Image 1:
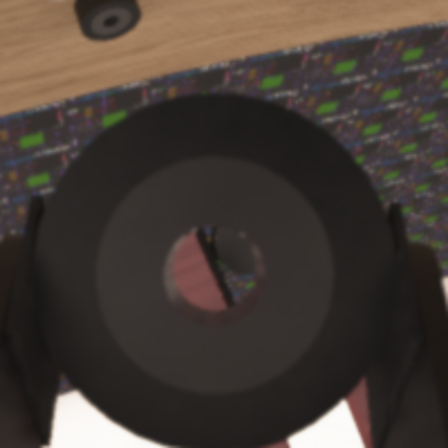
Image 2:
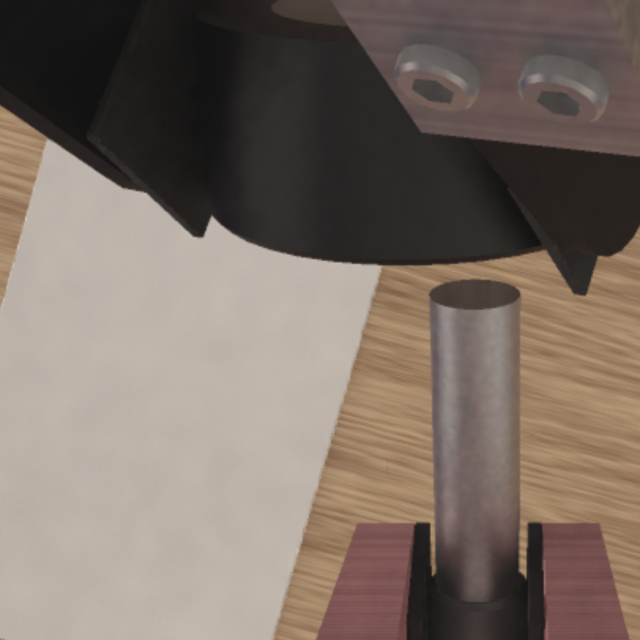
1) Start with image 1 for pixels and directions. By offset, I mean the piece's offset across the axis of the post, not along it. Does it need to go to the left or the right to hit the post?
right
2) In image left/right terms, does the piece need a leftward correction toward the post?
No
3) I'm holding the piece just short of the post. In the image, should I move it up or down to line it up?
up
